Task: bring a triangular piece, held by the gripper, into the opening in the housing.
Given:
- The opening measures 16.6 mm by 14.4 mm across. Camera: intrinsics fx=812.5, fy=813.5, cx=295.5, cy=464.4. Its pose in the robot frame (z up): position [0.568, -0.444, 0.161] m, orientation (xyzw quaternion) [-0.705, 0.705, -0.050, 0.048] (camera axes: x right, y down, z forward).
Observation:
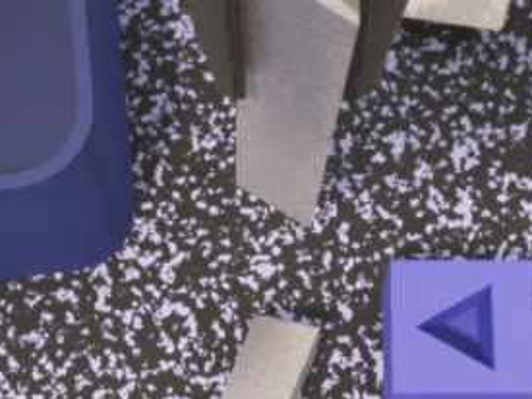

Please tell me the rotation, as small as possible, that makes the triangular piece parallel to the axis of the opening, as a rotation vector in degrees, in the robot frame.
[-4, 2, 0]

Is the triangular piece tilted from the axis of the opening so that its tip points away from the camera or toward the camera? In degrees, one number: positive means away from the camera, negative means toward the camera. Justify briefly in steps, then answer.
Tip at [285, 188]
30 mm back along its center line: [298, 93]
If it were straight, that would be at [283, 87]
The difference has a component of 1.8 px toward the camera
At about 6.61 px/mm, that's 1.8 / 6.61 = 0.3 mm
Its upper end leans asin(0.3 / 30) = 1° that way, so its tip points away from the camera
Answer: 1

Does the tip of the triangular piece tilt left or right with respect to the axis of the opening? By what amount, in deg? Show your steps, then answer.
Tip at [285, 188]
30 mm back along its center line: [298, 93]
If it were straight, that would be at [283, 87]
The difference has a component of 16.8 px right
At about 7.06 px/mm, that's 16.8 / 7.06 = 2.4 mm
Its upper end leans asin(2.4 / 30) = 5° that way, so its tip points left
Answer: 5° left

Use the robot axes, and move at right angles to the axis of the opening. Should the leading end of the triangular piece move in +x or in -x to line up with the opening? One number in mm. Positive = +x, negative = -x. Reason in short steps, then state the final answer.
Move right ≈ 38.3 mm, along [-0.26, -0.97, 0.00]
Move away from the camera ≈ -12.7 mm, along [0.97, -0.26, 0.00]
x: 38.3 × -0.26 + -12.7 × 0.97 = -22.3 mm
Answer: -22.3

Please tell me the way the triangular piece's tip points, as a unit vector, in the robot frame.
[0.03, 0.07, -1.00]

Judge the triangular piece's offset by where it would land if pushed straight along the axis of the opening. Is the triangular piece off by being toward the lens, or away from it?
Away from the lens, 12.7 mm.

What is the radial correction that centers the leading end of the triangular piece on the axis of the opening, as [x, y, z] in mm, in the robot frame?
[-22.2, -33.7, 0.0]

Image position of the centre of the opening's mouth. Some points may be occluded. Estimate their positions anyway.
[467, 326]

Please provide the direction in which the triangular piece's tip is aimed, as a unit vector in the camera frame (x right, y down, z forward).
[-0.08, 0.11, 0.99]

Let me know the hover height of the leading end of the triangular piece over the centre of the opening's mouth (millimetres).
9.5

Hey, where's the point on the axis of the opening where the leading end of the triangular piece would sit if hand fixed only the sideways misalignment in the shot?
[478, 309]

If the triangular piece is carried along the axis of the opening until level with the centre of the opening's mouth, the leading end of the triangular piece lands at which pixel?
[285, 212]
